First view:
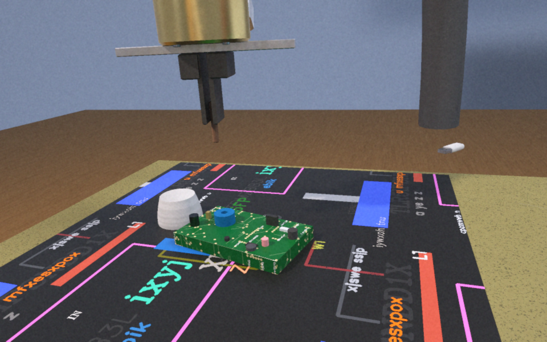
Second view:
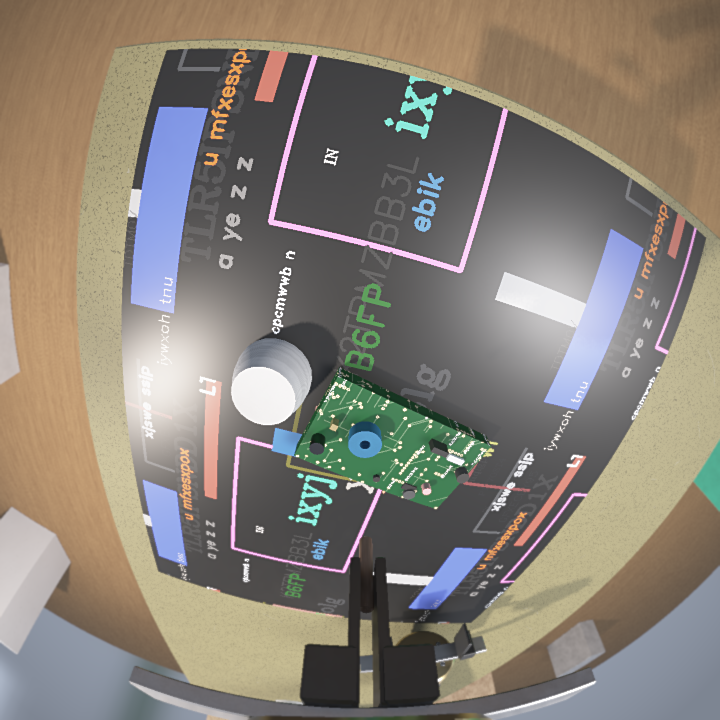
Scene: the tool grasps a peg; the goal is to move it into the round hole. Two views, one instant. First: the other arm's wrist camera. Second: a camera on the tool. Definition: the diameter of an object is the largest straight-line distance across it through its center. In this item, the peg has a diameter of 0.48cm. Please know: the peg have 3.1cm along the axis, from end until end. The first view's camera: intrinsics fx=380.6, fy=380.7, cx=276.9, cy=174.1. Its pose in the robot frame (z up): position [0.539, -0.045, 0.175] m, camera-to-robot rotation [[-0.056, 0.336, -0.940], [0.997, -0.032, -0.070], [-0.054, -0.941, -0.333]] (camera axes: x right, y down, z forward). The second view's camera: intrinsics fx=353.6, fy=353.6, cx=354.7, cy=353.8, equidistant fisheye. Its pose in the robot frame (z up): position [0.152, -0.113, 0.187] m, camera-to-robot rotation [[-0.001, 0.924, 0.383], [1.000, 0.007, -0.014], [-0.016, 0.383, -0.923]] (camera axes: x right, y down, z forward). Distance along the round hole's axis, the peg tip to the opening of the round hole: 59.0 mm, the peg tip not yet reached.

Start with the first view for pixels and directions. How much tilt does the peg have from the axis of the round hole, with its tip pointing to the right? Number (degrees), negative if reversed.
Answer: 0
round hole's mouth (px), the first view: (224, 212)
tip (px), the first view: (216, 142)
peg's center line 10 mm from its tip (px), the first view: (214, 129)
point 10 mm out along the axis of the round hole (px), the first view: (223, 201)
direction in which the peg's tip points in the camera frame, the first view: [0.05, 0.94, 0.33]
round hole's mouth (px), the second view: (365, 444)
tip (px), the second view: (365, 538)
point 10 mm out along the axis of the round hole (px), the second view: (365, 457)
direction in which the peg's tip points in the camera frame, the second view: [0.01, -0.38, 0.92]
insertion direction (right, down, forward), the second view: [0.02, -0.38, 0.92]
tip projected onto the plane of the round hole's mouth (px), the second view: (364, 445)
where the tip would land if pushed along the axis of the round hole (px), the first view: (224, 212)
